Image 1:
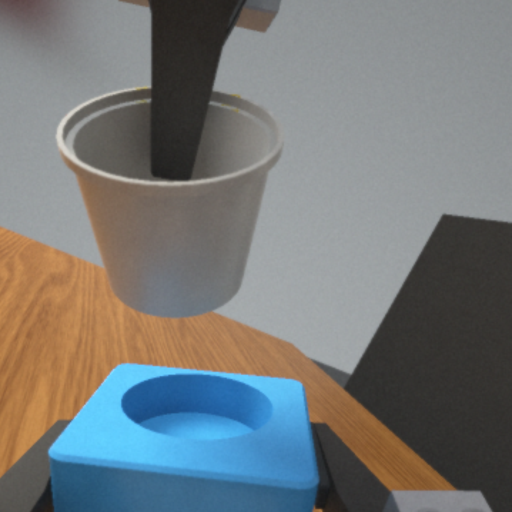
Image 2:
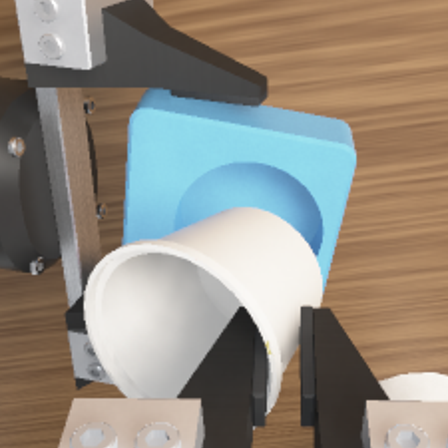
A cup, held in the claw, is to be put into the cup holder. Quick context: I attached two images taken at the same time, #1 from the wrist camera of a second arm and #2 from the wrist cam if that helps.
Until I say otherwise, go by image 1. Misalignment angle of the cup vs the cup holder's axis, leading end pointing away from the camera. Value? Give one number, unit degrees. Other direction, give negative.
+26

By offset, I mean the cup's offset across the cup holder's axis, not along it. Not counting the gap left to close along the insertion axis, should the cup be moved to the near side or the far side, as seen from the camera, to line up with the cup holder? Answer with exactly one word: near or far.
near

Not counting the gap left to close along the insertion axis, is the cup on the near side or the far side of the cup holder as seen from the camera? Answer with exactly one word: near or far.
far
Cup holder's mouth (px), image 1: (197, 402)
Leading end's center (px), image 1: (175, 272)
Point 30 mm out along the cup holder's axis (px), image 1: (203, 283)
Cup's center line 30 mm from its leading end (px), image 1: (171, 136)
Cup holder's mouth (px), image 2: (249, 231)
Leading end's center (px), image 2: (256, 274)
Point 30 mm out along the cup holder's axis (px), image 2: (242, 295)
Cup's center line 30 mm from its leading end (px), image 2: (179, 344)
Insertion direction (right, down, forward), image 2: [-0.01, -0.57, 0.82]
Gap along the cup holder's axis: 31.4 mm
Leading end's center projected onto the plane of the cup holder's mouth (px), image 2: (261, 209)
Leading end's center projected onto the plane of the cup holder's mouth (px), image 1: (172, 395)
